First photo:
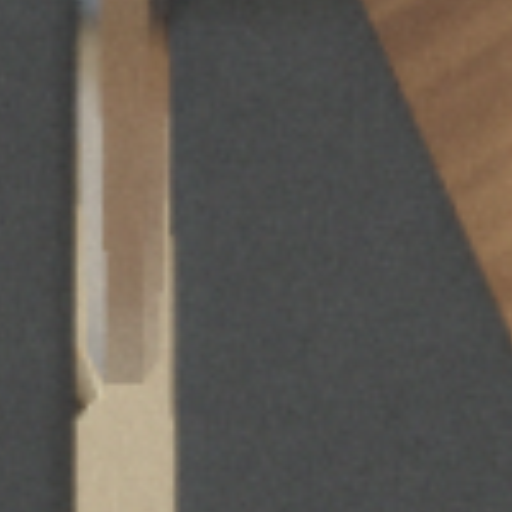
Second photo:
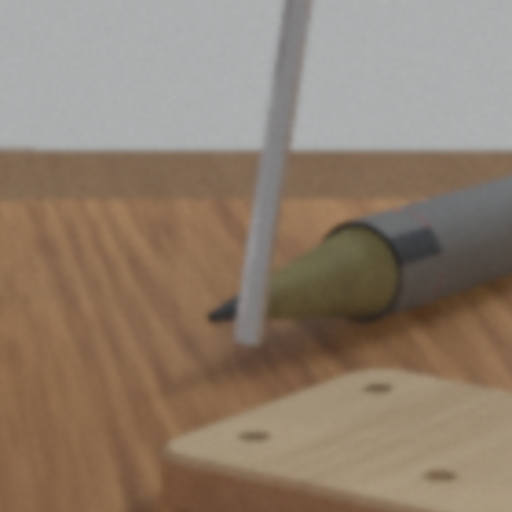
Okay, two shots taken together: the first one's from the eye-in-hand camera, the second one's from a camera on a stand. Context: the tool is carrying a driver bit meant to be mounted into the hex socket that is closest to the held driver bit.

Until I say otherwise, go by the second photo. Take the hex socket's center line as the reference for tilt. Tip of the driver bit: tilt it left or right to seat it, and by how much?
Right by 7.0°
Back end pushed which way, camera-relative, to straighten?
Toward the camera.
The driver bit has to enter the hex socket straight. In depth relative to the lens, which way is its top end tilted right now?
Away from the lens
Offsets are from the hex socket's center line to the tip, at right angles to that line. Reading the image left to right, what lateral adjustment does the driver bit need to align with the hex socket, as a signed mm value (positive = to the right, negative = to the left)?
+1.1 mm
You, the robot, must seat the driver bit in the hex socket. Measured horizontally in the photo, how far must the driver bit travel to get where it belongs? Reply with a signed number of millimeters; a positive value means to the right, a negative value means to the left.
+1.1 mm
